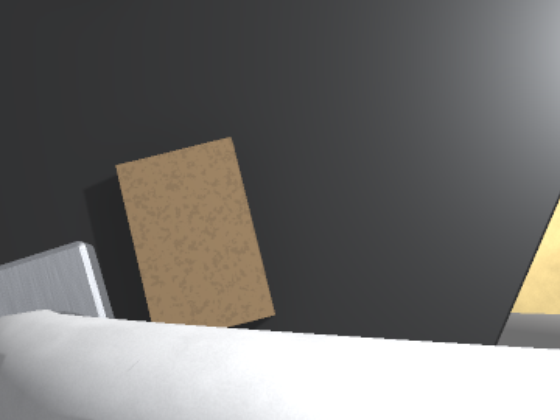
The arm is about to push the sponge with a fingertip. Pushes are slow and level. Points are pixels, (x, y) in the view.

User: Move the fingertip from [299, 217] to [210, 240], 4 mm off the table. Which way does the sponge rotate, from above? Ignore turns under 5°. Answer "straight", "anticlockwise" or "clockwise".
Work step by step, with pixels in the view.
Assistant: In the view, it goes mostly left.
The center of mass is at [196, 241].
The push's line passes through the center of mass.
Pushing left, through the center of mass, slides it with almost no turn.
Answer: straight
